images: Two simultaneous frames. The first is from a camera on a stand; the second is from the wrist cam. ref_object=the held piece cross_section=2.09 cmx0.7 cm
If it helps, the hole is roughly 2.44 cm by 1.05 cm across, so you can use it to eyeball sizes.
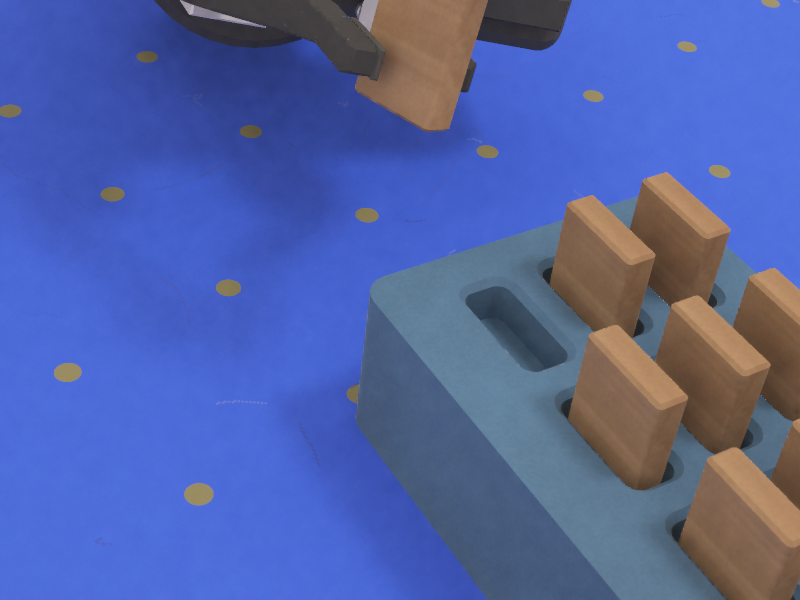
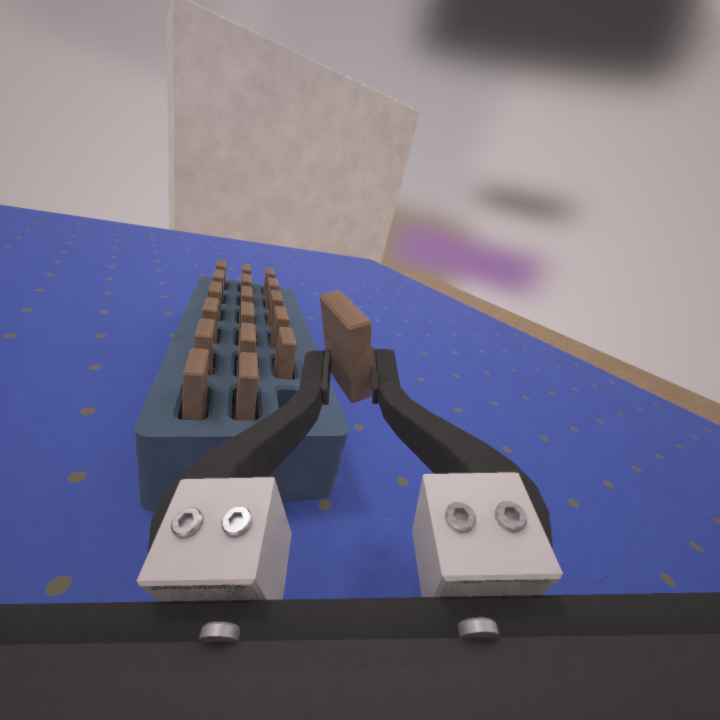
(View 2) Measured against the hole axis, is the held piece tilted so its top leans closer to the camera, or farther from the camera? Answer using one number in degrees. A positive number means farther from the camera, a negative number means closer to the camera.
-13
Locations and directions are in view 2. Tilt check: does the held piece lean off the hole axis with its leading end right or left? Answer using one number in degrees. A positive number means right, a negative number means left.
+14
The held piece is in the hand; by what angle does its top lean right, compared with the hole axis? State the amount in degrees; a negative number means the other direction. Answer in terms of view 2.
-14
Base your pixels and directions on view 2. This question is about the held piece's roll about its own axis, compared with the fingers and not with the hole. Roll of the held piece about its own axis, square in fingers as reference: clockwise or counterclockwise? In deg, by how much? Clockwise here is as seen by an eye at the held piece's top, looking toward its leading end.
Counterclockwise, 25°
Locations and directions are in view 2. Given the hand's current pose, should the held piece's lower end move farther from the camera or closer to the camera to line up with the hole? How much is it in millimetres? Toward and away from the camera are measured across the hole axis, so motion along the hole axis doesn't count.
Farther, 28.9 mm
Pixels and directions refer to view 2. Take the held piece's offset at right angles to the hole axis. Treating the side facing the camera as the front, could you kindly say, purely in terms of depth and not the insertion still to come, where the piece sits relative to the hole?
In front of it
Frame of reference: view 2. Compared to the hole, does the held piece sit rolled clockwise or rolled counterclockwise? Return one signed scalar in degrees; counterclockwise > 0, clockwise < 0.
+11
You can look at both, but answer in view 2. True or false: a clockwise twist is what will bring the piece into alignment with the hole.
True
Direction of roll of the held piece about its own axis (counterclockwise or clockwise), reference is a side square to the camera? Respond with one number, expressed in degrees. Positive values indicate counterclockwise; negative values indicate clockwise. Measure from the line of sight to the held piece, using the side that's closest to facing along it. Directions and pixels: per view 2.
+23
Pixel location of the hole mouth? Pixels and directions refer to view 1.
(516, 322)
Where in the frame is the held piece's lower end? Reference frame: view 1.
(400, 111)
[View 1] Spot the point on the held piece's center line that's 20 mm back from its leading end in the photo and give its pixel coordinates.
(429, 11)
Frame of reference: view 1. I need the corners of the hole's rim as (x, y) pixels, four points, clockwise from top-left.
(460, 292), (504, 277), (574, 353), (530, 370)
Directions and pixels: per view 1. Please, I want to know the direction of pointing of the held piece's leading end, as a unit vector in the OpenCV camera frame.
[-0.27, 0.88, 0.40]
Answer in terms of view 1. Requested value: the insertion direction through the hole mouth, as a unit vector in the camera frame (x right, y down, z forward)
[-0.10, 0.75, 0.66]
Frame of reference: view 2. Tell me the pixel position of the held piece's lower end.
(347, 381)
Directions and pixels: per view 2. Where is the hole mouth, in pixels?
(290, 401)
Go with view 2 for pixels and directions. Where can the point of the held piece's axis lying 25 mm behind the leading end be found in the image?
(344, 315)
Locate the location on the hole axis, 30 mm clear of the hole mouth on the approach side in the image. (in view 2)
(301, 340)
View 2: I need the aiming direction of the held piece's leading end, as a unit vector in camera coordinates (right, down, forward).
[0.03, 0.78, 0.63]
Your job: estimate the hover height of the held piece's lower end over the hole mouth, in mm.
31.4 mm
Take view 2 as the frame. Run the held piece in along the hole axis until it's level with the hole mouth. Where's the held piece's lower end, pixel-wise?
(329, 454)
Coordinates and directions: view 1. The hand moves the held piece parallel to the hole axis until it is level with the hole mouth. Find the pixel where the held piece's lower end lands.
(385, 237)
